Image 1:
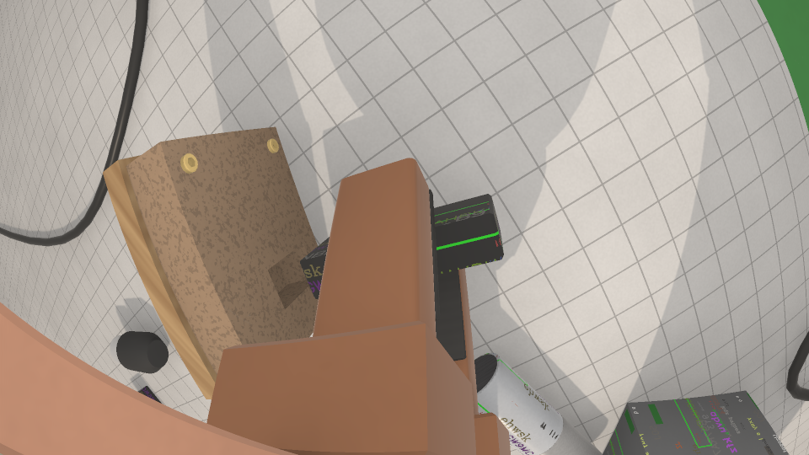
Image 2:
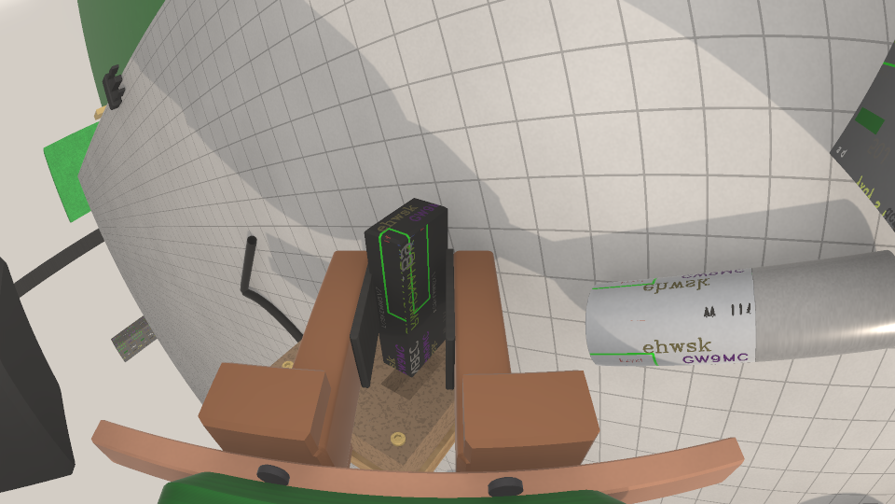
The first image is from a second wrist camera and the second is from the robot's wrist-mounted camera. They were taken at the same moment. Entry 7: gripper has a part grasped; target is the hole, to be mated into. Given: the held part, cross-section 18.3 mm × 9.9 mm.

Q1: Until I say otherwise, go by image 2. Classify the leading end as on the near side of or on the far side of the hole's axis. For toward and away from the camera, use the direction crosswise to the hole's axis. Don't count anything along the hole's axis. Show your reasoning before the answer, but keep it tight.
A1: Image 2: leading end at (416, 351), hole at (413, 371)
Image 1: leading end at (321, 265), hole at (294, 274)
Let g be the gap along the axis, d the offset away from image 2's camera, and s the offset to the right in image 2
s ≈ 1.4 mm
In image 2 it looks 5.8 mm out along the axis: 0.63 g + 0.78 d - 0.01 s = 5.8
In image 1 it looks -0.5 mm across the axis (down is positive): -0.82 d + 0.57 s = -0.5
Solving: g = 7.3 mm, d = 1.6 mm
So: far side

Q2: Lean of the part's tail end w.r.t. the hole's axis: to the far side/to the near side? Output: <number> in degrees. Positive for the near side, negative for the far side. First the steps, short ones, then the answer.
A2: If it were straight, the part would be seen about 42° from end-on
It's seen about 42° from end-on
Its tail end leans 42 - 42 = 0°
So: 0

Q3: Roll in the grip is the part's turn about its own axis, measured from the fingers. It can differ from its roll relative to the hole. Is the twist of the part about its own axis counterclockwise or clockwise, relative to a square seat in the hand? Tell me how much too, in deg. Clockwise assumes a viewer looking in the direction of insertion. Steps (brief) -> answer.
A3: Across its leading end, its midline runs from (404, 345) to (428, 357)
Square in the fingers, that would run from (401, 350) to (431, 351)
So it's rolled about 32° clockwise
So: 32 degrees clockwise

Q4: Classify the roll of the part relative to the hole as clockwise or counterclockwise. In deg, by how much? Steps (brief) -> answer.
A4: Across its leading end, its midline runs from (404, 345) to (428, 357)
Matched to the hole, that would run from (404, 345) to (428, 357)
So it's rolled about 0°
So: 0 degrees
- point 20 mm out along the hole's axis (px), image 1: (363, 258)
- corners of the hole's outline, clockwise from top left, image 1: (267, 270), (303, 243), (316, 277), (285, 309)
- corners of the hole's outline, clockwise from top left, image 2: (417, 344), (445, 358), (409, 400), (380, 384)
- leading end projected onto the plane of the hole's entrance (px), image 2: (417, 366)
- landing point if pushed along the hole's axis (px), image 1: (298, 271)

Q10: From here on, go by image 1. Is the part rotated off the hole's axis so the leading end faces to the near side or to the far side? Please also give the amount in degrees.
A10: 0 degrees
